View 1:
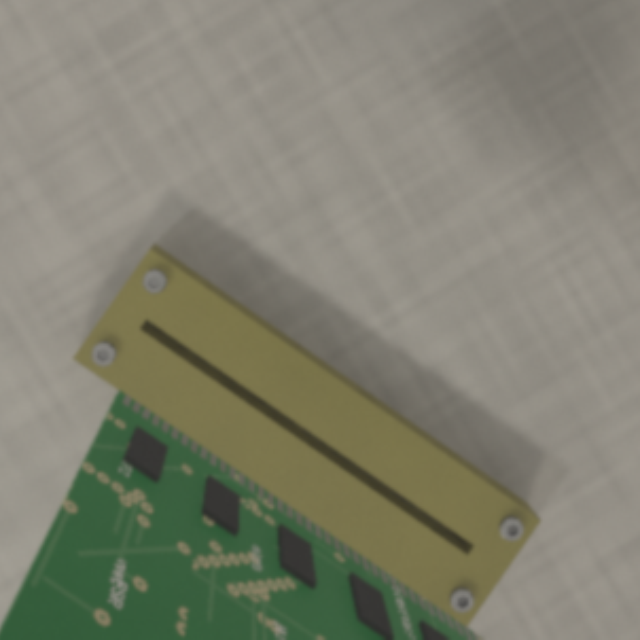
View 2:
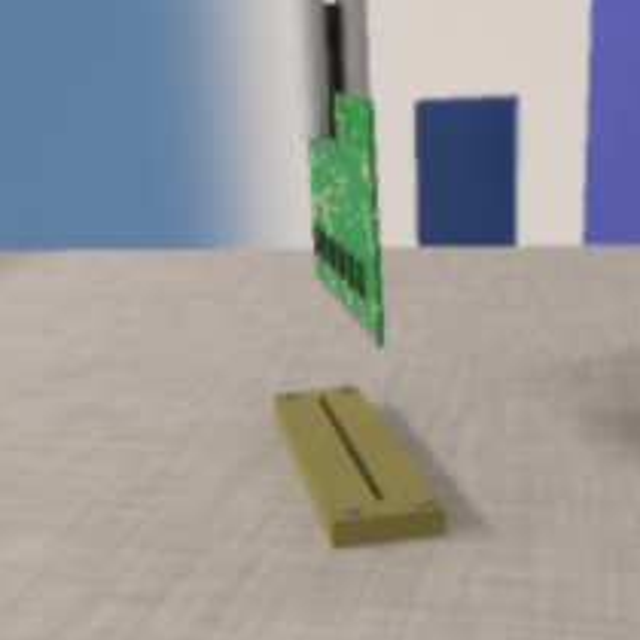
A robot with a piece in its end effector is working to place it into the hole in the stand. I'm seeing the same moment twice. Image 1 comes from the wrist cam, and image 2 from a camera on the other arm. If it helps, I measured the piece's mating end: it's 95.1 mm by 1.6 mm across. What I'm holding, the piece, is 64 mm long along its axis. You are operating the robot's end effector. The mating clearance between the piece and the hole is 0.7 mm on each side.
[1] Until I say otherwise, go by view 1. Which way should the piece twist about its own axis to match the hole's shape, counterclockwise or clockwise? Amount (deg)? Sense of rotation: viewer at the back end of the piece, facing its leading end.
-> 0°
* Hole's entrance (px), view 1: (308, 438)
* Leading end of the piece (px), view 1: (339, 545)
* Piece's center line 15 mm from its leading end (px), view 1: (352, 603)
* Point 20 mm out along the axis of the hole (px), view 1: (317, 479)
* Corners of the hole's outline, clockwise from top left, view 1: (150, 321), (470, 542), (463, 552), (143, 331)
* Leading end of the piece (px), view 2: (345, 307)
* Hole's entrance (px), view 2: (347, 442)
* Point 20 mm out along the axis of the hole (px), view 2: (344, 383)
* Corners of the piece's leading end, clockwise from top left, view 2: (317, 279), (322, 278), (382, 345), (376, 345)
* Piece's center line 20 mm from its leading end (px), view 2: (342, 243)
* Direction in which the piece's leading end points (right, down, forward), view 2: [0.08, 0.94, 0.34]
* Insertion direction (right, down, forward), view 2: [0.06, 0.94, 0.34]
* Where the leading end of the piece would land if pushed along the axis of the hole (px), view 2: (351, 442)
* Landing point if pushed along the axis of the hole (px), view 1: (314, 435)
